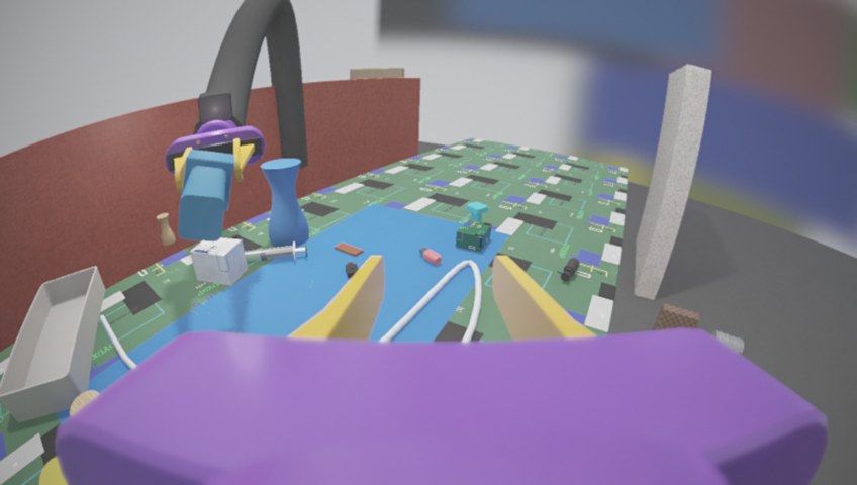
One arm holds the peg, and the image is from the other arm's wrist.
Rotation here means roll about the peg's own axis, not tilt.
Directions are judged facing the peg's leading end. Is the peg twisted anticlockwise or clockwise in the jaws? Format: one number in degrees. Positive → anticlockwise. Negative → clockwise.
-17
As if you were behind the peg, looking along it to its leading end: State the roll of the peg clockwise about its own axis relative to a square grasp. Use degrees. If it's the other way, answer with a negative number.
-17
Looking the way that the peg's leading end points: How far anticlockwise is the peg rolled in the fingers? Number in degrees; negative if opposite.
17
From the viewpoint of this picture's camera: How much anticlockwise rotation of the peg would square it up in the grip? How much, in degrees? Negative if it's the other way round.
17
